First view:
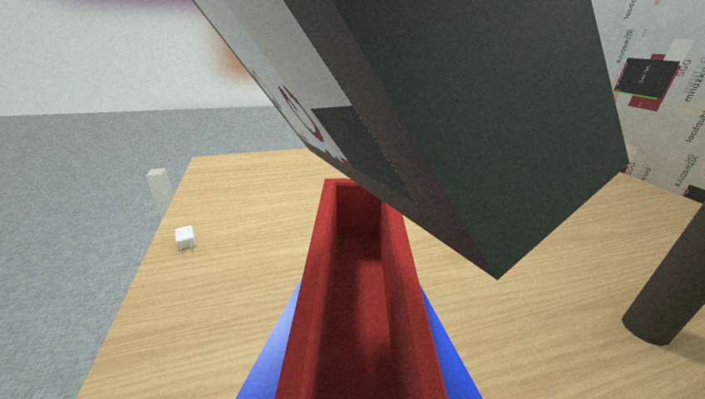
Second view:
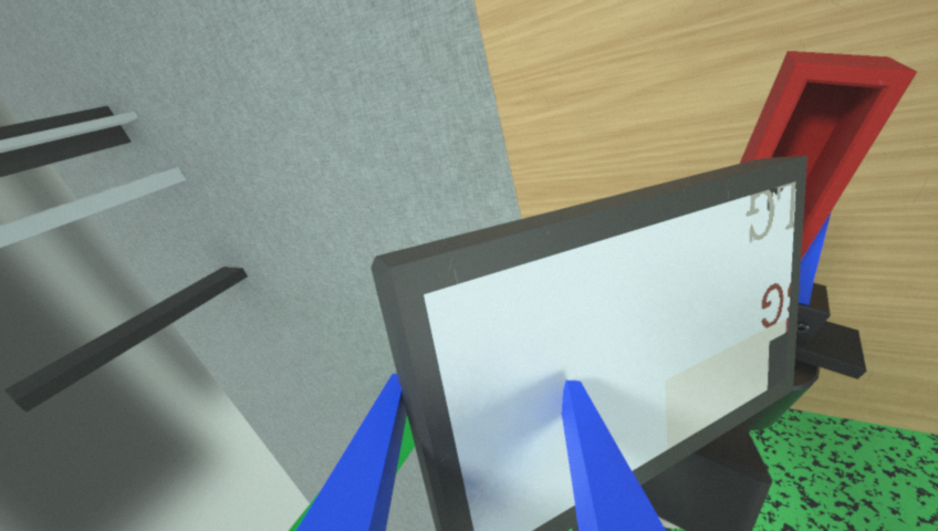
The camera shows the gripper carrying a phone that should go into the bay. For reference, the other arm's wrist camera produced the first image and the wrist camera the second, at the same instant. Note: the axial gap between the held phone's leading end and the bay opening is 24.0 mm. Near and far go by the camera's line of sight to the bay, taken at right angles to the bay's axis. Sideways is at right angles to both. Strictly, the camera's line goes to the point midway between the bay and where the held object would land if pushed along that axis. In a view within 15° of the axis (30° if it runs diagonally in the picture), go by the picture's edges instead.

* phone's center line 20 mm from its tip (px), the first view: (286, 31)
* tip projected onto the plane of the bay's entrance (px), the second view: (773, 233)
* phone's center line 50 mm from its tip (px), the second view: (630, 342)
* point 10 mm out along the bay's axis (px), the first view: (360, 210)
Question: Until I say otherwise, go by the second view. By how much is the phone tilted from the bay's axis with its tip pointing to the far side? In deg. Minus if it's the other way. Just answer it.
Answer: 18
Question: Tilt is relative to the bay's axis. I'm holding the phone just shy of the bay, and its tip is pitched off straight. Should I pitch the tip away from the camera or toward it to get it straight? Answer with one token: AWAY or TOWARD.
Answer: TOWARD
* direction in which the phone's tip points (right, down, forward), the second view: [0.90, -0.26, 0.36]
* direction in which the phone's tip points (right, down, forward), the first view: [0.56, 0.73, 0.40]
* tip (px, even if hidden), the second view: (779, 277)
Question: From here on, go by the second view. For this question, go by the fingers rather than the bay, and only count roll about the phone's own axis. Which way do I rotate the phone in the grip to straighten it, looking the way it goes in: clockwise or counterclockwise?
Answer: clockwise
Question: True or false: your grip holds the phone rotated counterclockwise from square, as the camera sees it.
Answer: True
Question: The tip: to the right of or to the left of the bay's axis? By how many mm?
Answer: left, 2.4 mm
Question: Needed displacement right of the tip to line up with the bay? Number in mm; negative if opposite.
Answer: 2.4
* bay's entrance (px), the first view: (359, 250)
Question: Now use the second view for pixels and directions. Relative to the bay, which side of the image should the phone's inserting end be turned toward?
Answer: Left
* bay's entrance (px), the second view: (780, 207)
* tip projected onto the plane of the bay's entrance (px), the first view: (369, 278)
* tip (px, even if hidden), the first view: (374, 159)
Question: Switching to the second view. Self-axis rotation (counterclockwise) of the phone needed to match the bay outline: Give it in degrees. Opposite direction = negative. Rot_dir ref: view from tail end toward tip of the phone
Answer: -23
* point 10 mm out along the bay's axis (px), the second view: (783, 222)
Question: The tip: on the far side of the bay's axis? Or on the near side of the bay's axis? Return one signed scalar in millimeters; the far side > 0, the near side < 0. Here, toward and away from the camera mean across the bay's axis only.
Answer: 8.2
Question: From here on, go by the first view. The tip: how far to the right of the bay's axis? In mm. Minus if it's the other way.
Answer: 2.0
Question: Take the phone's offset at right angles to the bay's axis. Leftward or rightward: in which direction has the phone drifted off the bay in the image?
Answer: Rightward
